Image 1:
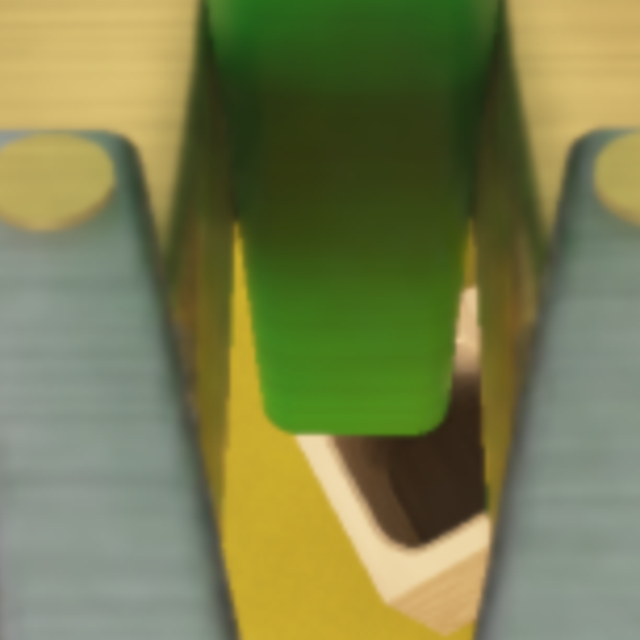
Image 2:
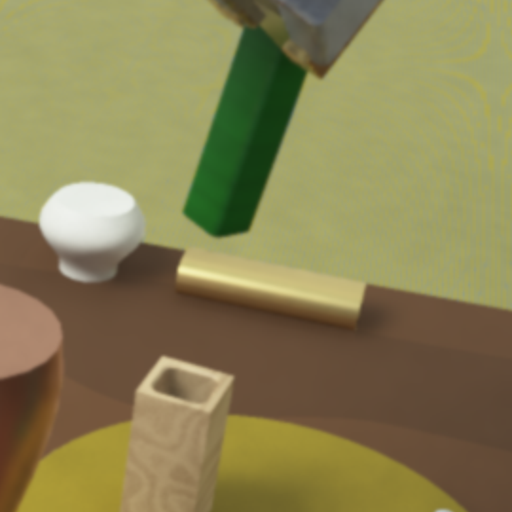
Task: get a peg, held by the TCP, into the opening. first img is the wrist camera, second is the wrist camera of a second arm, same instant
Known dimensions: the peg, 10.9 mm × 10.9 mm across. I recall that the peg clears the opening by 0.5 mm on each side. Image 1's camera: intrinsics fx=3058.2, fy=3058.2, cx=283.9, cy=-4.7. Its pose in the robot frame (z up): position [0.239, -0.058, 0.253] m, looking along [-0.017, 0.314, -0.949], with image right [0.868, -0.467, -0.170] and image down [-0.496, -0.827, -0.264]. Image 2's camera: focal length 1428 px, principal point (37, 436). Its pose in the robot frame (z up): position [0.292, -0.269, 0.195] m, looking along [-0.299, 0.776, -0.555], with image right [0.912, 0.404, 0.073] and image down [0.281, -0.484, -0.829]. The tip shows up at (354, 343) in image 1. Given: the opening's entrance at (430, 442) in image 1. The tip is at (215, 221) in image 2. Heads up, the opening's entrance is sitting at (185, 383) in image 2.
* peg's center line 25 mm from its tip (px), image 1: (354, 224)
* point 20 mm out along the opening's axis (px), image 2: (199, 298)
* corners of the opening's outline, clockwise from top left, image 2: (168, 363), (222, 378), (204, 405), (149, 389)
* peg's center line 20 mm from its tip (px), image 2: (248, 128)
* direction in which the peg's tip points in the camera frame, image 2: [-0.23, 0.77, 0.59]
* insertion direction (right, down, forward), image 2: [-0.07, 0.83, 0.55]
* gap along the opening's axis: 36.6 mm
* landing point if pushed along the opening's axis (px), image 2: (190, 382)
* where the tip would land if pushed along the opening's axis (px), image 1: (432, 425)

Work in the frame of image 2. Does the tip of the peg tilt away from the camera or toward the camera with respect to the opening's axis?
away

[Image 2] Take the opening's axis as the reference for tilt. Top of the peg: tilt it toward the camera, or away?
Away

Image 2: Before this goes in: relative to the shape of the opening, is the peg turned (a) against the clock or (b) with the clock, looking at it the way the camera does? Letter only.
b

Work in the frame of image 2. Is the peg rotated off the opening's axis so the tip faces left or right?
left

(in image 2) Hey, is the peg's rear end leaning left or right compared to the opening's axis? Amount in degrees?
right, 9 degrees
